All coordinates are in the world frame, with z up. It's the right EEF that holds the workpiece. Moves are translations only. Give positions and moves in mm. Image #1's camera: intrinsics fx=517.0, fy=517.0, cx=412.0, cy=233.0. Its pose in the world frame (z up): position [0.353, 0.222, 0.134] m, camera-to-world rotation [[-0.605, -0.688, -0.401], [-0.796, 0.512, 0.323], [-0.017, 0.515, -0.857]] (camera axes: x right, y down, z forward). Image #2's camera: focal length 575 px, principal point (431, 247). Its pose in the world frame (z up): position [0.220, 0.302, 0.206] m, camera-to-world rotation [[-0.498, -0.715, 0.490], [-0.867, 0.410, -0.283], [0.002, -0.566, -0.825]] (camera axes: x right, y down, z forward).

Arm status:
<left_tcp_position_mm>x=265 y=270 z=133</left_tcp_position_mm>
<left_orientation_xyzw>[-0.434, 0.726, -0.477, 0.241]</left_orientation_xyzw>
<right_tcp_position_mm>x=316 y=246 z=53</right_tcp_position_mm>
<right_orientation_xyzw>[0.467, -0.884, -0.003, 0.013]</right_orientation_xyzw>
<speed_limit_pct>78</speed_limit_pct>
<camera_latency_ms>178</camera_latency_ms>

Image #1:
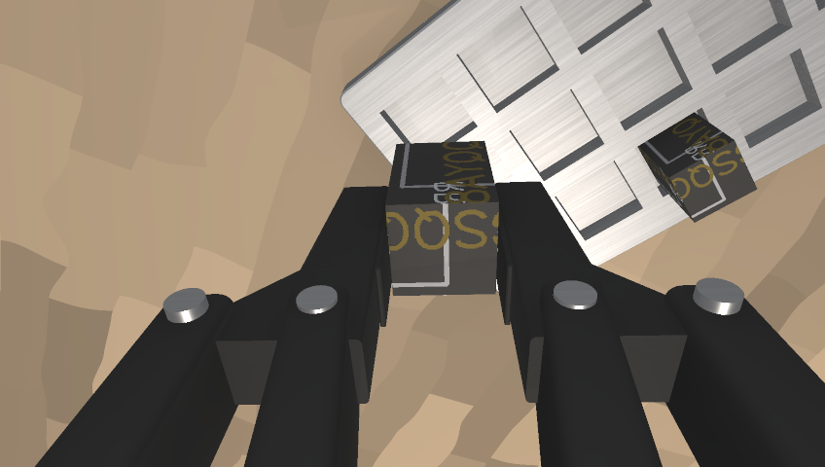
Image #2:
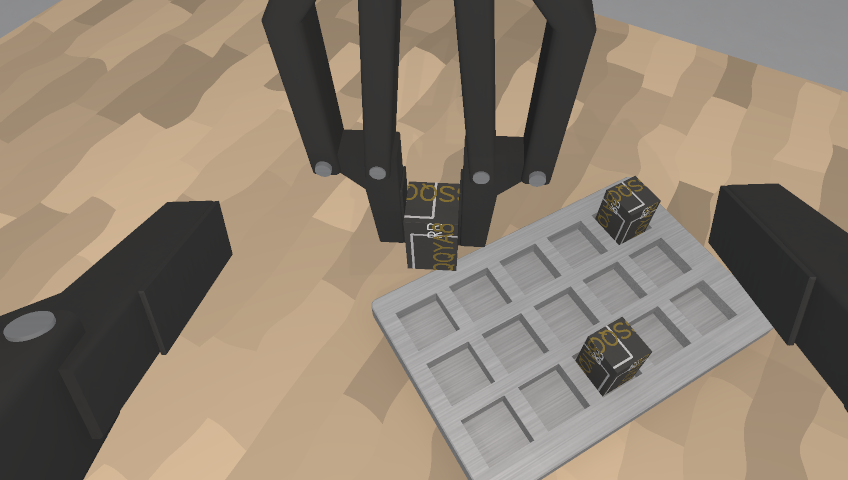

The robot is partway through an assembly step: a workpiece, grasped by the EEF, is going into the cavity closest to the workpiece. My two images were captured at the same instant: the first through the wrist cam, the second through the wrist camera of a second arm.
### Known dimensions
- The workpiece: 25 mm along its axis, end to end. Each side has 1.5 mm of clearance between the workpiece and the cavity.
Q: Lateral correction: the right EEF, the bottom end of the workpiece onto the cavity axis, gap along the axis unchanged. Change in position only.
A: x=-2 y=4 z=0
